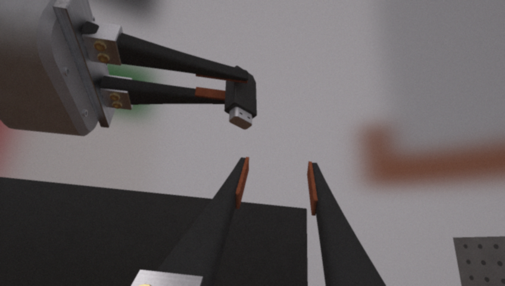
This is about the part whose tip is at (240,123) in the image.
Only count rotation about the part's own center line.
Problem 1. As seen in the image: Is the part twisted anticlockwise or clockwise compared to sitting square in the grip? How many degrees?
31° clockwise
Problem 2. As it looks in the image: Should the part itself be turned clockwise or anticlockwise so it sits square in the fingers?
Anticlockwise
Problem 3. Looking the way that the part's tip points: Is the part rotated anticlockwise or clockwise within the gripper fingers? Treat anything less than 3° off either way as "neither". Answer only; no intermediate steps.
Anticlockwise
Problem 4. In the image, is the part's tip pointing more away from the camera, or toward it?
Toward
